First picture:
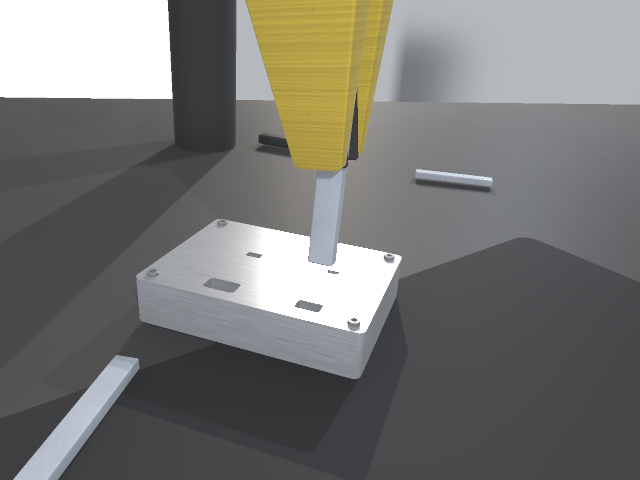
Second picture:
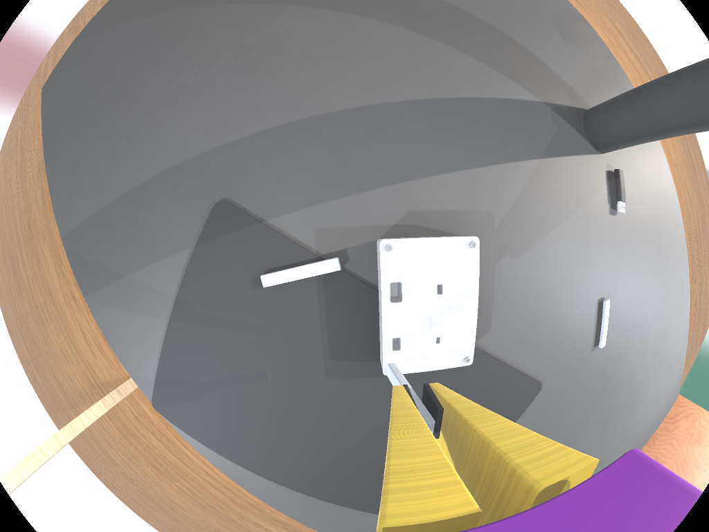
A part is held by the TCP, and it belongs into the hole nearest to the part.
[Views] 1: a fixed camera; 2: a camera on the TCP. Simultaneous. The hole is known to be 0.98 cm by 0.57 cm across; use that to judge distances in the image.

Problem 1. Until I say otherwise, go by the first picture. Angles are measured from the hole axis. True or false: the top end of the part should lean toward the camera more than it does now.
True
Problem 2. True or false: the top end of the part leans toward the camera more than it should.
False
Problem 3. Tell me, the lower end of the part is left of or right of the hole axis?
Right
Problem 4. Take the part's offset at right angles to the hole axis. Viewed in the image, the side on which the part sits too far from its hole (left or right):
Right
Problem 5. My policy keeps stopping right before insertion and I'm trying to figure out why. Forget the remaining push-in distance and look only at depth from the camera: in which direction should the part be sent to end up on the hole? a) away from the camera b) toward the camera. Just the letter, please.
a
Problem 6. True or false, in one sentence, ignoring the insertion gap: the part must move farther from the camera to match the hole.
True, it must move farther from the camera.
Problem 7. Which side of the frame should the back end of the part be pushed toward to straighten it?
Left
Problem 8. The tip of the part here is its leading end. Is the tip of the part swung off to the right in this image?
No.
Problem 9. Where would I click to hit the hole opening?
[308, 306]
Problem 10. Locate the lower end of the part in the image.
[321, 262]
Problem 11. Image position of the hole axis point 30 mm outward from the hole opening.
[313, 234]
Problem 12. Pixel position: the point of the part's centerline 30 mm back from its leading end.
[331, 178]
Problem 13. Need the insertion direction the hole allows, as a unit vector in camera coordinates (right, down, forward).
[-0.06, 0.91, 0.42]
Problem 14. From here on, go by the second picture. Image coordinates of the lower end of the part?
[390, 369]
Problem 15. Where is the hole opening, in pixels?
[396, 344]
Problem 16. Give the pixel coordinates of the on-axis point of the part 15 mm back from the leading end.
[398, 381]
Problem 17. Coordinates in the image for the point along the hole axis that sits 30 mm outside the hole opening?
[404, 365]
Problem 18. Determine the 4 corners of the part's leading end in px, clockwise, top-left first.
[388, 363], [394, 363], [393, 374], [387, 375]
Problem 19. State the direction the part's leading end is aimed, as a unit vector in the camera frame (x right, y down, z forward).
[-0.16, -0.09, 0.98]
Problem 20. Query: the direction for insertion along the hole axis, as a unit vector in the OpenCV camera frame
[-0.01, -0.11, 0.99]
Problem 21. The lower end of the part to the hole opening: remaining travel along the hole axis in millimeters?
23.2 mm
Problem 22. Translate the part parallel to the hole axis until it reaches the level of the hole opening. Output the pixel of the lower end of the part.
[386, 353]
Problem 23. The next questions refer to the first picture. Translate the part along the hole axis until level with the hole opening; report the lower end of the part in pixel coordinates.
[317, 318]
